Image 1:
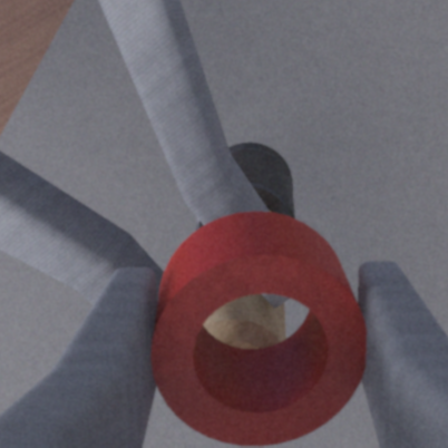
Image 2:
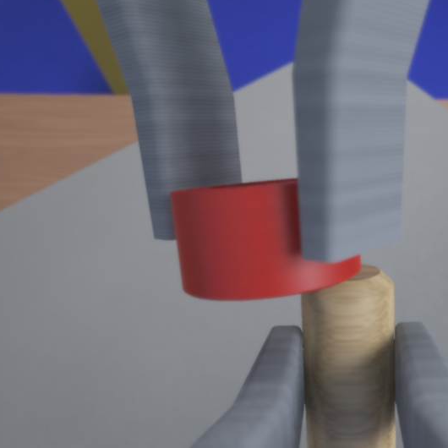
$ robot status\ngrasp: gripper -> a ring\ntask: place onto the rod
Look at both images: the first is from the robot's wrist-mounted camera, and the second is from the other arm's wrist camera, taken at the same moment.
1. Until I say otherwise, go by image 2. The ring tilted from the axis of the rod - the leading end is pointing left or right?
Right
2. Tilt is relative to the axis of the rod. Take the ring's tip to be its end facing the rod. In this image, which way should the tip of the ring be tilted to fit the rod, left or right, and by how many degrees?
Left, 3.6 degrees
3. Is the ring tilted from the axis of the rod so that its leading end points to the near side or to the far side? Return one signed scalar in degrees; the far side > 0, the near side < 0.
-3.2
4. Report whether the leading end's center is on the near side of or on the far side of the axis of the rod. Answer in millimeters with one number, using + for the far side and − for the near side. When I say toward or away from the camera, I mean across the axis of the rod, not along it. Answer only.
-7.2
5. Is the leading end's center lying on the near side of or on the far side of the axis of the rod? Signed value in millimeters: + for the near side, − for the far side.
7.2
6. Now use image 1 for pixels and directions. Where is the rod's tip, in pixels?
[234, 374]
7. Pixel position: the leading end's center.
[253, 297]
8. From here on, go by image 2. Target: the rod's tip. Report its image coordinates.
[346, 271]
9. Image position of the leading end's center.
[274, 276]
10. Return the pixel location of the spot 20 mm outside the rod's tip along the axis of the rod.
[343, 136]
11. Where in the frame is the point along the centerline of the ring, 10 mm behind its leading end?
[266, 202]
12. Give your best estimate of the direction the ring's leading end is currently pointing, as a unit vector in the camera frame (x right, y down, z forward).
[0.09, 0.99, 0.12]
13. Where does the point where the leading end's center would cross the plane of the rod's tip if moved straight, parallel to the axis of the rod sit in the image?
[275, 289]
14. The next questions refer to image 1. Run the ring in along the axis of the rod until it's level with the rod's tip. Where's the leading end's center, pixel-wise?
[254, 291]
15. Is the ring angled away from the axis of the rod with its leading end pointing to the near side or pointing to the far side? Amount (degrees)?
0.4 deg to the far side
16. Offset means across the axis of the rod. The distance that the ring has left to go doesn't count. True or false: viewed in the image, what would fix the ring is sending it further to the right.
False
